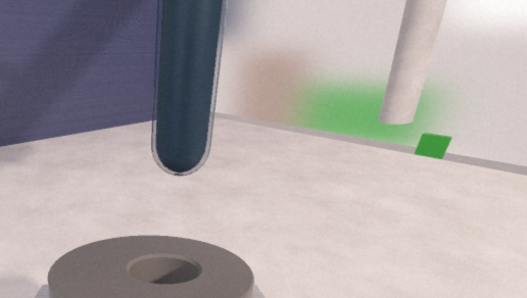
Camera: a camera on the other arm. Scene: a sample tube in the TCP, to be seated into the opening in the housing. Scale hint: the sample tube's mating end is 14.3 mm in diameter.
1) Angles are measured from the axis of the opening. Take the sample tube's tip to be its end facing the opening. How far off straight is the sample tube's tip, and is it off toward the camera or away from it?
5°, away from the camera
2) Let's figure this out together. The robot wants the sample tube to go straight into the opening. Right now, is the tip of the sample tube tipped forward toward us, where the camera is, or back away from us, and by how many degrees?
Back away from us, 5 degrees.
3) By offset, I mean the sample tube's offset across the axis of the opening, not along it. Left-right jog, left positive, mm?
3 mm
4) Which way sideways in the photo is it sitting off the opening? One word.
right
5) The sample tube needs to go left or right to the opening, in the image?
Left
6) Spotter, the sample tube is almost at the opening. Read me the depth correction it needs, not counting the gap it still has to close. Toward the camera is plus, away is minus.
+5 mm
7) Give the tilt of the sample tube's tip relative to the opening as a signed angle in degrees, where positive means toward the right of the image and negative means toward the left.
-2°
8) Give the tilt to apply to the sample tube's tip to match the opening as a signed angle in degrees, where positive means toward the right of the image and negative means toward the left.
+2°
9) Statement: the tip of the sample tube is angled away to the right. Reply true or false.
false
